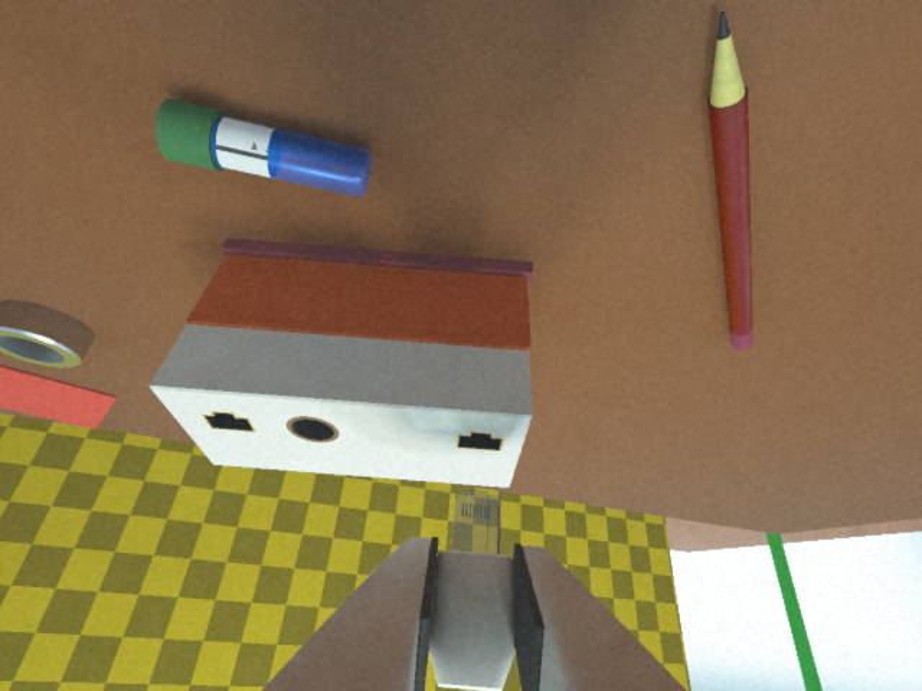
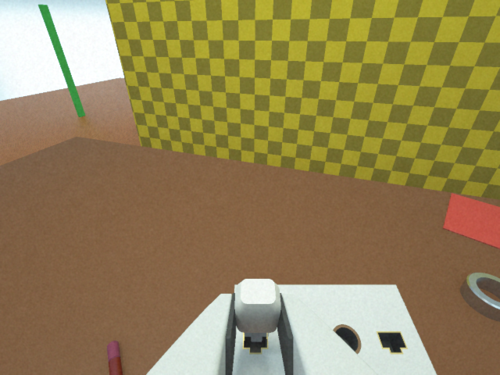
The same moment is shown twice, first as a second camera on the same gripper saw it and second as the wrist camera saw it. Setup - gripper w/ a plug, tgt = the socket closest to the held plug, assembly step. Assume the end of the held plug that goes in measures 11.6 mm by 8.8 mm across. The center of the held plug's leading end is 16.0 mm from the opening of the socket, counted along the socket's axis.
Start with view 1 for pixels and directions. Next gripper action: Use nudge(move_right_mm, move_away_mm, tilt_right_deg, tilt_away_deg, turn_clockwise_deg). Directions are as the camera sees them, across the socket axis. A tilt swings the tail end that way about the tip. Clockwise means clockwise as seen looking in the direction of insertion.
nudge(0.1, 0.1, 0, 0, 0)
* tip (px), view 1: [477, 498]
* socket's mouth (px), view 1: [479, 443]
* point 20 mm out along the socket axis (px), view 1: [477, 513]
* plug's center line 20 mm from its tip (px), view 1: [473, 582]
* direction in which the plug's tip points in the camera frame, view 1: [0.06, -0.76, 0.65]
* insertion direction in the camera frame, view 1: [0.06, -0.75, 0.66]
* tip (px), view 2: [256, 329]
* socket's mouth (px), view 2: [255, 339]
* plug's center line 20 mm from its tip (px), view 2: [257, 312]
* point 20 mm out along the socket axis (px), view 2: [256, 325]
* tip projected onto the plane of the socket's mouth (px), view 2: [255, 340]
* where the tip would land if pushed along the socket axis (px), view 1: [479, 442]

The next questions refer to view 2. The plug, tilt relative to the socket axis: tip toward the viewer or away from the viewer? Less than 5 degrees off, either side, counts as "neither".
neither
